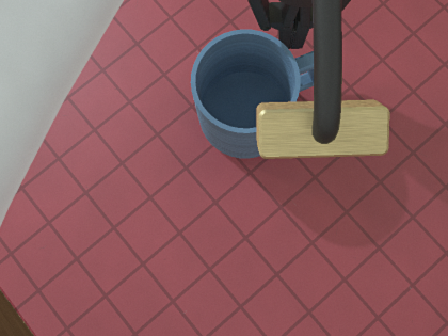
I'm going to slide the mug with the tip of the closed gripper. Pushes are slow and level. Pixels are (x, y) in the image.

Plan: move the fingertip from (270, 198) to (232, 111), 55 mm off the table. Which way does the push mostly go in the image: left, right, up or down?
up

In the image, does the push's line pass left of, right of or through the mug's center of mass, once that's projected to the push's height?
Left of it

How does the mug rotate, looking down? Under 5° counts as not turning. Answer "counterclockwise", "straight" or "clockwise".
clockwise
